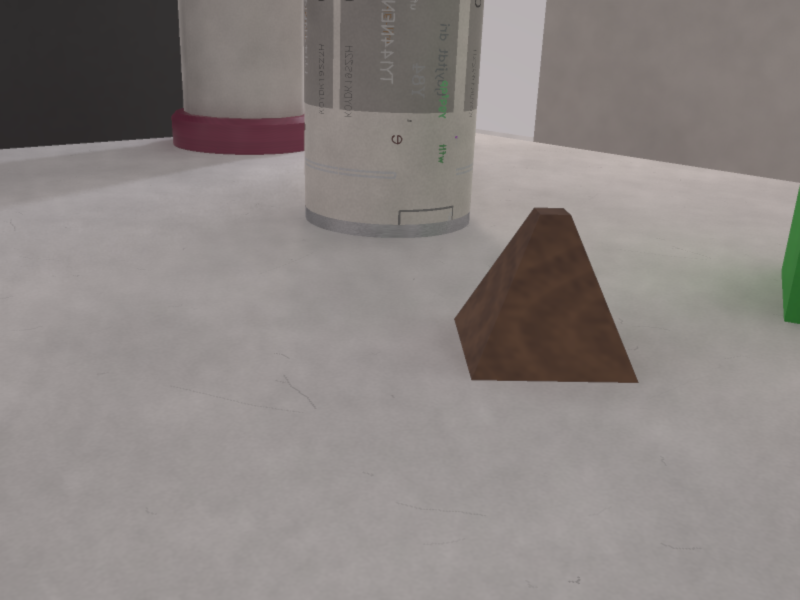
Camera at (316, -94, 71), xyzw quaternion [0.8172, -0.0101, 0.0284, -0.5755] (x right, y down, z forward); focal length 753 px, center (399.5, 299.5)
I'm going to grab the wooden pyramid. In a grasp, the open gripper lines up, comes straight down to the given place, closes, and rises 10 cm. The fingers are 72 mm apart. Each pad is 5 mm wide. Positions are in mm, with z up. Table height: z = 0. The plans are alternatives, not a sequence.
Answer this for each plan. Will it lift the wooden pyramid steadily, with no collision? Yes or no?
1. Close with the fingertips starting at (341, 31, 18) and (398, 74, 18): No
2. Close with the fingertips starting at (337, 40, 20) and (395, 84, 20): No
